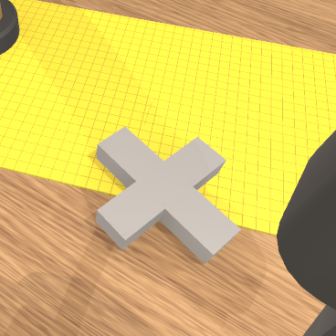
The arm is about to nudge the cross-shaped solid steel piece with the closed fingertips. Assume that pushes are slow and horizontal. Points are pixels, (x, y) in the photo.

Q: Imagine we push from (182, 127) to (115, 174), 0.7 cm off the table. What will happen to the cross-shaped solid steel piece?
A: It slides, and turns counterclockwise by about 30° (seen from above).
